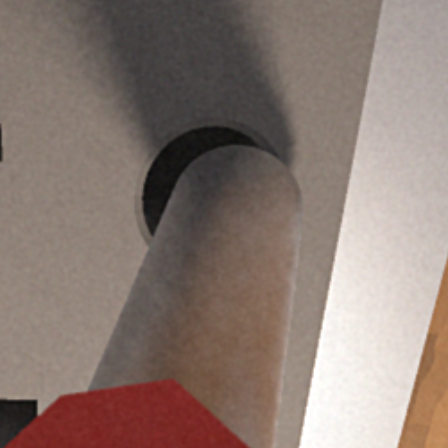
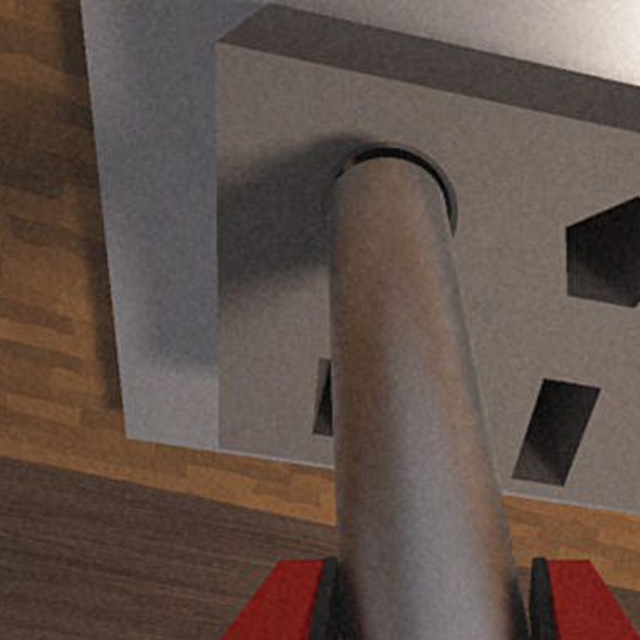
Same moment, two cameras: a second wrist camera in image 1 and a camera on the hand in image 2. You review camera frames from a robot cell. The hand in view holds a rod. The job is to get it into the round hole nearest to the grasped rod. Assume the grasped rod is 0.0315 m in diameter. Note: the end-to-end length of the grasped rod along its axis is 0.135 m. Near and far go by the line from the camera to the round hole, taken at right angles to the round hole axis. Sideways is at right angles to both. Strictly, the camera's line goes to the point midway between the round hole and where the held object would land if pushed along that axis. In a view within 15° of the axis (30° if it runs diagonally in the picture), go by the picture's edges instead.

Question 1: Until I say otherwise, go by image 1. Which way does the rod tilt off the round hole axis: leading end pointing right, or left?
right
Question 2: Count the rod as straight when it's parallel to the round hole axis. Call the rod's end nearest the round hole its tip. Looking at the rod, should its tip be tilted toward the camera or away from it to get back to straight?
away
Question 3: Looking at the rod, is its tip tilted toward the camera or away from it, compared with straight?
toward
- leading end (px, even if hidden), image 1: [237, 209]
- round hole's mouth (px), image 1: [210, 202]
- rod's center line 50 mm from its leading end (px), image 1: [207, 318]
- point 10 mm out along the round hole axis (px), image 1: [215, 212]
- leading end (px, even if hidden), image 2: [385, 208]
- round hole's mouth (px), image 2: [389, 212]
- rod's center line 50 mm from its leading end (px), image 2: [400, 341]
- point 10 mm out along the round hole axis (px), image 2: [386, 226]
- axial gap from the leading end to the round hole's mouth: 10.6 mm
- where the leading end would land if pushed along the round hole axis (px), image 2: [388, 194]
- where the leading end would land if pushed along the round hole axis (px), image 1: [231, 198]
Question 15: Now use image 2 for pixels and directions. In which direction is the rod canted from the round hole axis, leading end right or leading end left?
left
